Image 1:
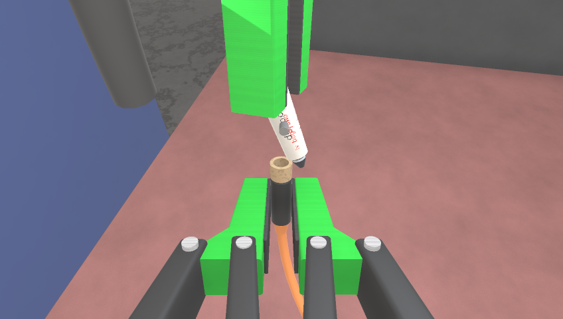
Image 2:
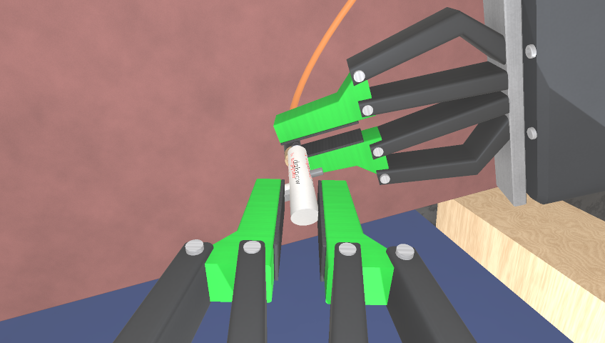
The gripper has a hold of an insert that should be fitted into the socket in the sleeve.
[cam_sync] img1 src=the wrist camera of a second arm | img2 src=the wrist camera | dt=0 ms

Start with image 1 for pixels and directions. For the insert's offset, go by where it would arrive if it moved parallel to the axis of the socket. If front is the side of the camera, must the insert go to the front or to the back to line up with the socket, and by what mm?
To the back, 2.8 mm.
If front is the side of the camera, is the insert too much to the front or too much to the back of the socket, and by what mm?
Too much to the front, 2.8 mm.
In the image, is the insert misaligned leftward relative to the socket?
No
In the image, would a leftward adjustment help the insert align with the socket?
Yes
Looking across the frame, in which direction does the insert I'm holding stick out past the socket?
To the right.
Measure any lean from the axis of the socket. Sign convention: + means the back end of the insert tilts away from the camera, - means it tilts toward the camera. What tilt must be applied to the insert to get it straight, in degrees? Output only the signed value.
-5
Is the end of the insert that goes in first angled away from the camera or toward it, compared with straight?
toward
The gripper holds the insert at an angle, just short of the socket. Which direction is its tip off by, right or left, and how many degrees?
Right, 20 degrees
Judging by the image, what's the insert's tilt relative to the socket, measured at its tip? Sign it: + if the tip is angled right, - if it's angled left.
20°
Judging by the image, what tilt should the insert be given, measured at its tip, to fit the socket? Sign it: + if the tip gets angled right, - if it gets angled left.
-20°
